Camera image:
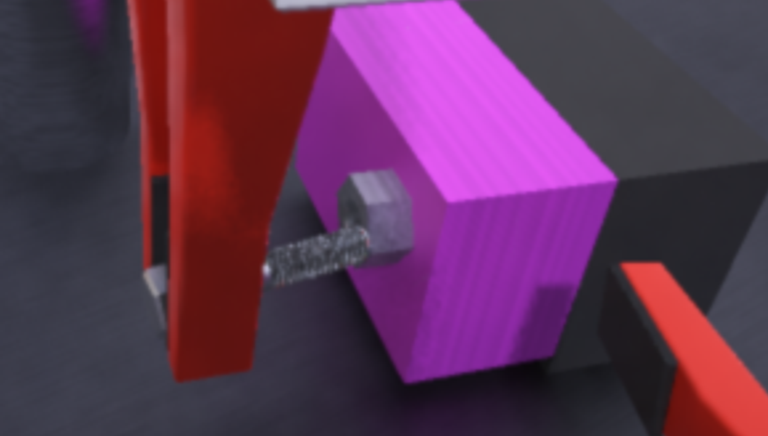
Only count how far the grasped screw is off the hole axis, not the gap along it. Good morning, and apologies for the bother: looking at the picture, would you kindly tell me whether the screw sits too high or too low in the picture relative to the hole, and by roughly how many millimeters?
Too low, by 3 mm
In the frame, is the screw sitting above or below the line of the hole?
Below
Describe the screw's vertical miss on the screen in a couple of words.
Too far down
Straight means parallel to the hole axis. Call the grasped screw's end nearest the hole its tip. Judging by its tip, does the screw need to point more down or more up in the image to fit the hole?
down
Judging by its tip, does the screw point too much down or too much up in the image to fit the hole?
up
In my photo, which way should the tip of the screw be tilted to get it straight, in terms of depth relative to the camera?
Toward the camera
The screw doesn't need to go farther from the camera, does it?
Yes, it does.
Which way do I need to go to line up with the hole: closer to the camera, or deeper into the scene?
Deeper into the scene.
